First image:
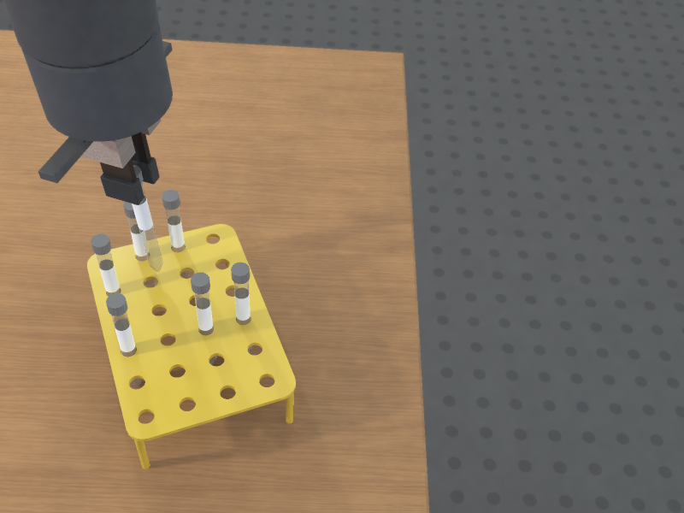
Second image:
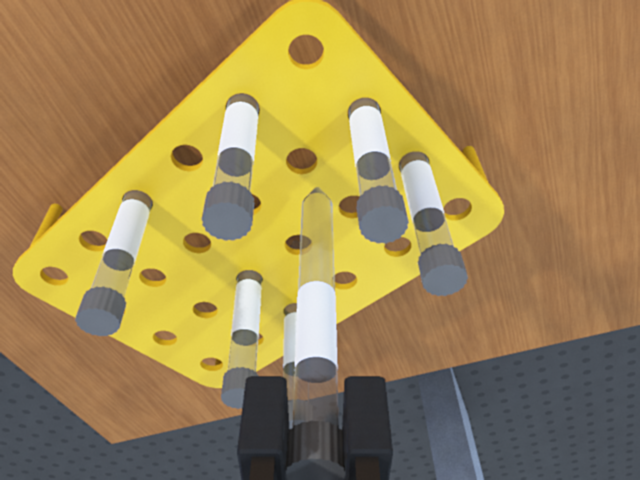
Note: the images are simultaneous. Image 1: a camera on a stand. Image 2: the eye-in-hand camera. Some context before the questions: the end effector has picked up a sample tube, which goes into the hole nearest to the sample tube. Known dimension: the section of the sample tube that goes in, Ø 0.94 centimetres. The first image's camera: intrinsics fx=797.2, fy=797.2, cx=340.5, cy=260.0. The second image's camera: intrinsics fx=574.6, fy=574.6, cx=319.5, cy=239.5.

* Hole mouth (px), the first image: [150, 282]
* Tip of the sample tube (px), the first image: [158, 270]
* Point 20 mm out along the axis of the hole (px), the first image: [147, 263]
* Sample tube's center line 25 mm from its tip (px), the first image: [151, 247]
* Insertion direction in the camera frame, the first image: [-0.05, 0.65, 0.75]
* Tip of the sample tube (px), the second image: [317, 189]
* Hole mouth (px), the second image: [301, 161]
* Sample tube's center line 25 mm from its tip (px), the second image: [316, 240]
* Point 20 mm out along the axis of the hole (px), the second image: [302, 199]
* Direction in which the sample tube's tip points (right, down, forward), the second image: [0.00, -0.64, 0.77]
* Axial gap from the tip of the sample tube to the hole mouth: 9 mm
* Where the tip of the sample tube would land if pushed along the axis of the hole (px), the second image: [316, 172]
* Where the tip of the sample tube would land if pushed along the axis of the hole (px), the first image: [159, 279]

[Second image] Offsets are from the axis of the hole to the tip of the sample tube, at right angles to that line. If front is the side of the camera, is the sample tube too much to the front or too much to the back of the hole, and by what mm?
Too much to the back, 5 mm.

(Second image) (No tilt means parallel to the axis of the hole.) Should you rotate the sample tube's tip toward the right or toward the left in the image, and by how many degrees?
Toward the left, 2°

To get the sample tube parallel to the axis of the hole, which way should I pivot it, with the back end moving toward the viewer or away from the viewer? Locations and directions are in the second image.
Away

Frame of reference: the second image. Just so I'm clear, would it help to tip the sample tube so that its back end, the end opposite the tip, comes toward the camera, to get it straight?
No
